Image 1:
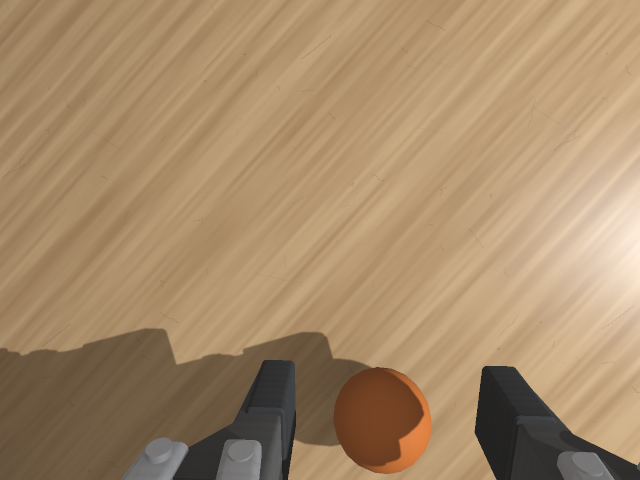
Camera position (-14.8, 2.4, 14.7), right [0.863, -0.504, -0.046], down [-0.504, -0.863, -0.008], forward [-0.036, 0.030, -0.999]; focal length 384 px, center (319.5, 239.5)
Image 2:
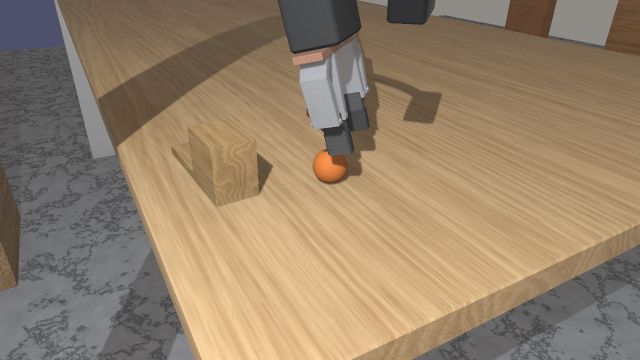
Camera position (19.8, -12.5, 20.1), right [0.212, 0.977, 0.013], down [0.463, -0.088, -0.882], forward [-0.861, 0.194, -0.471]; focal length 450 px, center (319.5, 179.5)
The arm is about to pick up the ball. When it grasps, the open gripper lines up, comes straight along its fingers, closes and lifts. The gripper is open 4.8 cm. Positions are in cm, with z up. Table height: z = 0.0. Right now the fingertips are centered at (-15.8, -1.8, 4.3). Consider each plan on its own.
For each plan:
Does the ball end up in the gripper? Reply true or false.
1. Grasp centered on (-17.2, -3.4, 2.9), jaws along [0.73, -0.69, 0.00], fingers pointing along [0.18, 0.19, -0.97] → false
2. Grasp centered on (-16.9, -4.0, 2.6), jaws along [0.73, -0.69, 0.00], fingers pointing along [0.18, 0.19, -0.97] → false
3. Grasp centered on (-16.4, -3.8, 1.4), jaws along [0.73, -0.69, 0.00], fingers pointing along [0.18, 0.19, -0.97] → true
